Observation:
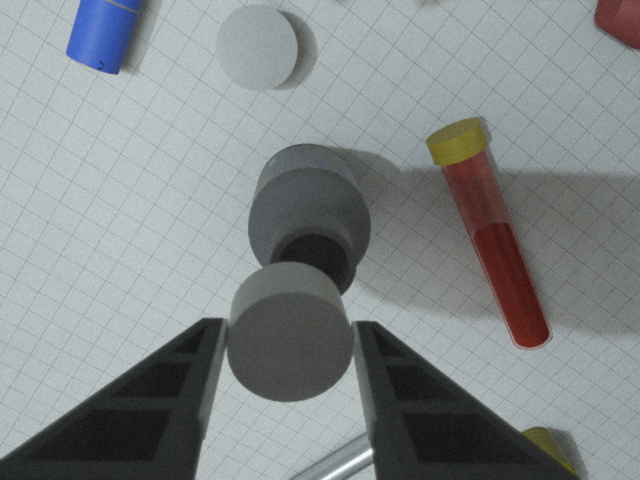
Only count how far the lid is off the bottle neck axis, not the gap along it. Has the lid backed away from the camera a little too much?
Yes
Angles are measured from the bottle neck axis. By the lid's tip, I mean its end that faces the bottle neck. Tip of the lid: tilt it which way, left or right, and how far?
3° to the right
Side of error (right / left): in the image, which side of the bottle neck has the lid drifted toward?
Left
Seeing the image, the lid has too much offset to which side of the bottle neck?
The left
